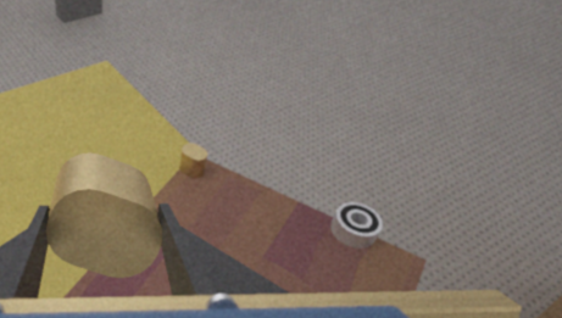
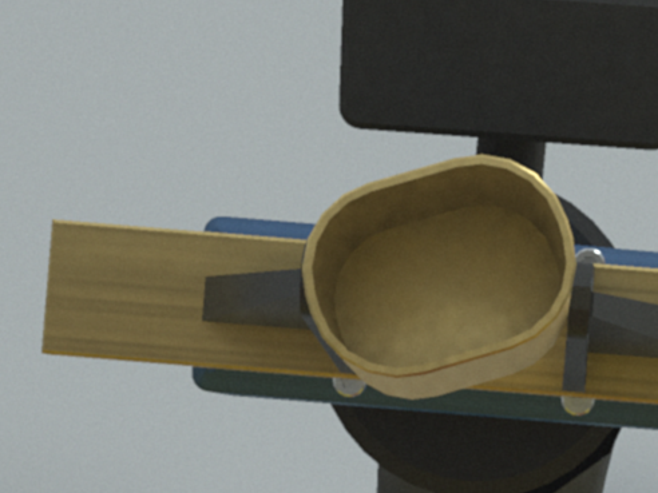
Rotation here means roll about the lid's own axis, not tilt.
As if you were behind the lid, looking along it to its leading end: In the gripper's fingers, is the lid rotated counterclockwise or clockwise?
clockwise
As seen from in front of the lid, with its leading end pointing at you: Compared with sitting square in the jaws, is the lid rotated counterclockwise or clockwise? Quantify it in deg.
21° counterclockwise
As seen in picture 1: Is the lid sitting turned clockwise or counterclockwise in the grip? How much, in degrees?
21° clockwise
